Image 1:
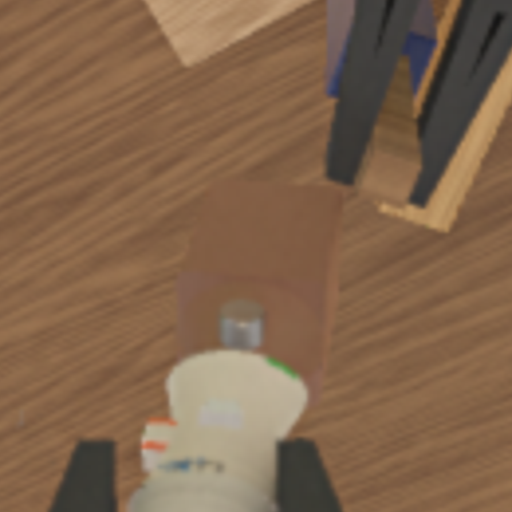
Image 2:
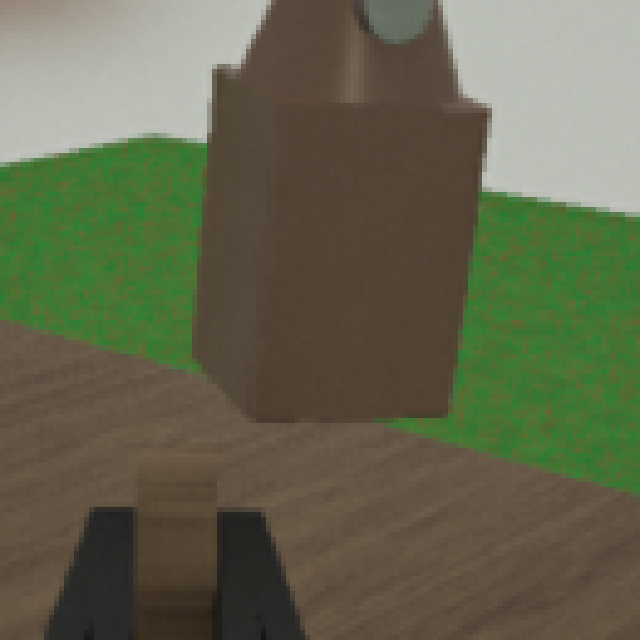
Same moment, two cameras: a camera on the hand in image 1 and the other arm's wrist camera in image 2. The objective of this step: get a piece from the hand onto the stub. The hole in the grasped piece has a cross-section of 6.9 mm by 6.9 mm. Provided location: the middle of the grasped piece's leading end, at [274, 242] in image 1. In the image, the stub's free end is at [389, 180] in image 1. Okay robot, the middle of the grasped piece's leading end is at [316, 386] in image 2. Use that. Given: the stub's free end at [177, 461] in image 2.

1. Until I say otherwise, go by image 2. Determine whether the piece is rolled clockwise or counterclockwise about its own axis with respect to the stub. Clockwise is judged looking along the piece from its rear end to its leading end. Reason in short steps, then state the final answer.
Across its leading end, its midline runs from [216, 388] to [413, 384]
Matched to the stub, that would run from [211, 378] to [420, 394]
So it's rolled about 17° counterclockwise
Final answer: counterclockwise
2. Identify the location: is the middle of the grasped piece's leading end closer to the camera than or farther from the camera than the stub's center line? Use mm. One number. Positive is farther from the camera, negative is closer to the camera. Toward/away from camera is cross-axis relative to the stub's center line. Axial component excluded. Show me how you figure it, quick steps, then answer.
Image 2: leading end at [316, 386], stub at [177, 461]
Image 1: leading end at [274, 242], stub at [389, 180]
Let g be the gap along the axis, d the offset away from image 2's camera, and s the offset to the right in image 2
s ≈ 11.2 mm
In image 2 it looks 6.4 mm out along the axis: 0.91 g + 0.42 d - 0.02 s = 6.4
In image 1 it looks 6.5 mm out along the axis: 0.39 g + 0.83 d - 0.41 s = 6.5
Solving: g = 1.4 mm, d = 12.7 mm
Final answer: 12.7
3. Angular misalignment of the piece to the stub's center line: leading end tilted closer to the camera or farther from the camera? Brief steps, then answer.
If it were straight, the piece would be seen about 68° from end-on
It's seen about 72° from end-on
Its rear end leans 72 - 68 = 4° farther from the camera, so its leading end points closer to the camera
Final answer: closer
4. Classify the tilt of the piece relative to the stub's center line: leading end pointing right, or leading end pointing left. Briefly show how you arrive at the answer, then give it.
Leading end at [316, 386]
20 mm back along its center line: [342, 147]
If it were straight, that would be at [327, 151]
The difference has a component of 15.5 px right
At about 12.6 px/mm, that's 15.5 / 12.6 = 1.2 mm
Its rear end leans asin(1.2 / 20) = 3° that way, so its leading end points left
Final answer: left
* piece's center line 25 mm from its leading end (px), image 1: [249, 342]
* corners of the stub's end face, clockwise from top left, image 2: [138, 444], [218, 445], [217, 480], [134, 478]
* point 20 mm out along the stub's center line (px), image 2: [179, 214]
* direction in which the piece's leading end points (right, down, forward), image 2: [-0.08, 0.91, 0.41]
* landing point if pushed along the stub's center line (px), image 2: [315, 401]
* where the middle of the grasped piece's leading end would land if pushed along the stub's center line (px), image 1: [274, 238]
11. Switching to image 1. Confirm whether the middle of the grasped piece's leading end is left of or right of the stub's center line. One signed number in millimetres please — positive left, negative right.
15.0
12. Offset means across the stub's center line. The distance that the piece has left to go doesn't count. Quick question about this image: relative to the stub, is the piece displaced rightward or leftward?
It's displaced leftward.
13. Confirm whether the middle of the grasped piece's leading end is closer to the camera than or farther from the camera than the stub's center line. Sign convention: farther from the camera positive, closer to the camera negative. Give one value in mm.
8.0
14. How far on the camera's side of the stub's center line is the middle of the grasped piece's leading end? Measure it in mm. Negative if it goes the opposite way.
-8.0
